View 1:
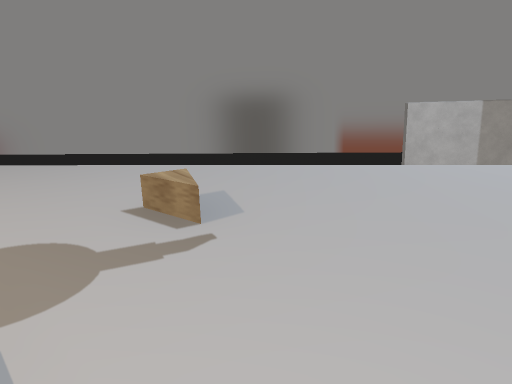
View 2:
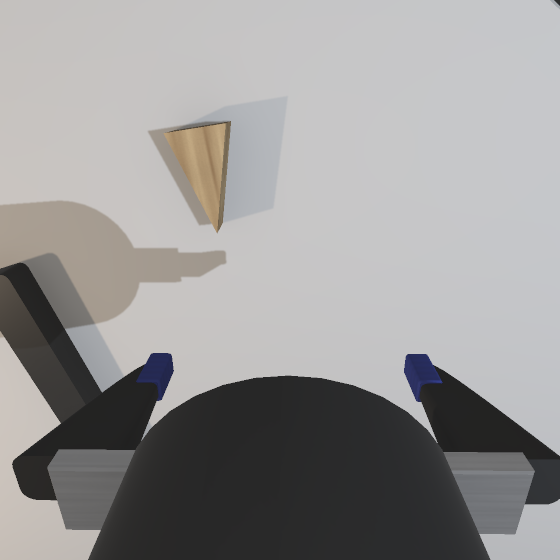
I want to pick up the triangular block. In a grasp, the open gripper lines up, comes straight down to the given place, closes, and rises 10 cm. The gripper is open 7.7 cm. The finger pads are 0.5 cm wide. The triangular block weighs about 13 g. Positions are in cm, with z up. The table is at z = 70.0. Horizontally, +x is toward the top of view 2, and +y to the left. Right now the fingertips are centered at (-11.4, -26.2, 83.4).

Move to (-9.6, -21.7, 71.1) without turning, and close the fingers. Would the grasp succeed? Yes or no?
Yes

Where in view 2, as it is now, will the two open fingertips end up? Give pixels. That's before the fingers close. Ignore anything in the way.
(145, 214) and (277, 214)

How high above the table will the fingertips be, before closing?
1.1 cm
